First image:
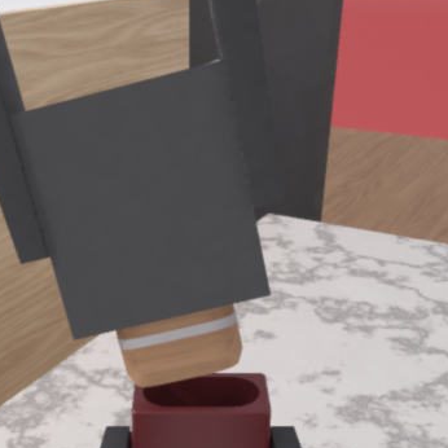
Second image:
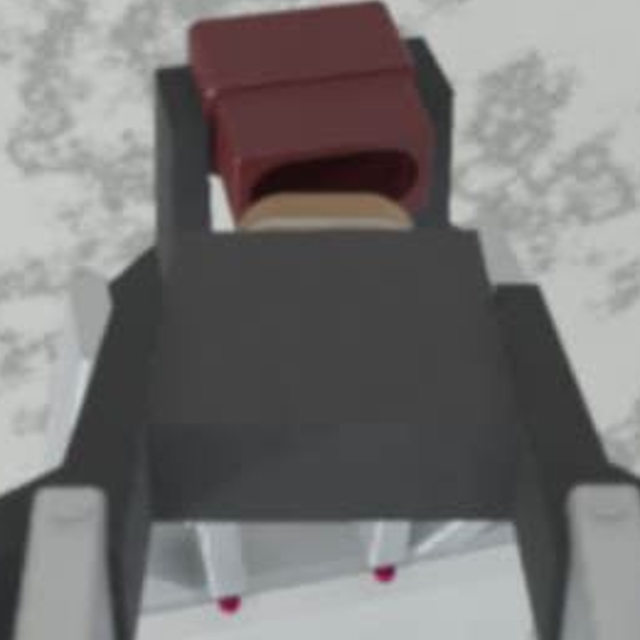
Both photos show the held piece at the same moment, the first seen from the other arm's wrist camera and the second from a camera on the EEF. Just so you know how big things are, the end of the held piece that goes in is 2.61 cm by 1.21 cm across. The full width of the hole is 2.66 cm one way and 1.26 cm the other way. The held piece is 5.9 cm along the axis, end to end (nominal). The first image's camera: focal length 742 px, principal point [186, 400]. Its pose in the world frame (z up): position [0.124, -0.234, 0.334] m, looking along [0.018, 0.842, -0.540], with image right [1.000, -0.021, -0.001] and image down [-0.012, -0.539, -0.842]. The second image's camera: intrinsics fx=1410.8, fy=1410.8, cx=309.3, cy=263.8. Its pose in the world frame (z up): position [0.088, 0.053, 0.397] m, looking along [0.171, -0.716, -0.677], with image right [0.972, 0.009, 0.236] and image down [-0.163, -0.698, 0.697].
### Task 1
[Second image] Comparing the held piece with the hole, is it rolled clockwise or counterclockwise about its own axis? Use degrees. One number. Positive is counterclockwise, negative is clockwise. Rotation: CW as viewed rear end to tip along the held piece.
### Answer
0
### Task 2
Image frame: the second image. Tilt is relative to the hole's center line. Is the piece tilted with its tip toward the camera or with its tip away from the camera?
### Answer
It's tilted 20° with its tip away from the camera.
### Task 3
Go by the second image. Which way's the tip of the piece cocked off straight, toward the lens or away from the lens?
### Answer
Away
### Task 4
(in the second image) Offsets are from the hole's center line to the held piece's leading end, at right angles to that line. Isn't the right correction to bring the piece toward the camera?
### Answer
Yes
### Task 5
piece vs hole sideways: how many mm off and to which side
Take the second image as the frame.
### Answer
3.5 mm, left
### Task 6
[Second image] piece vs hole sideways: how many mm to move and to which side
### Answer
3.5 mm, right
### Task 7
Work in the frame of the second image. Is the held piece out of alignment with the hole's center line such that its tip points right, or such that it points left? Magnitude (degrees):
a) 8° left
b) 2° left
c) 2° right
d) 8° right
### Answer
d
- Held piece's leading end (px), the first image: [187, 372]
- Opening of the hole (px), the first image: [201, 391]
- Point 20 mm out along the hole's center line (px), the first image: [202, 312]
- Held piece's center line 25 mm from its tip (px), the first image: [160, 260]
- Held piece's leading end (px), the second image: [324, 227]
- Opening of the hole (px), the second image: [335, 185]
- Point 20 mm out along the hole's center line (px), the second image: [370, 280]
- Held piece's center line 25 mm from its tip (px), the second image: [327, 315]
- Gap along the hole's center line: 0.0063 m
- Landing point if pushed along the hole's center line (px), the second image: [314, 198]
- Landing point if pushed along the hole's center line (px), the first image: [187, 396]
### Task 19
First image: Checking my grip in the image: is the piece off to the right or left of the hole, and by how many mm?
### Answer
Left, 3.1 mm
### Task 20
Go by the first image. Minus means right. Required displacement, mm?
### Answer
-3.1 mm
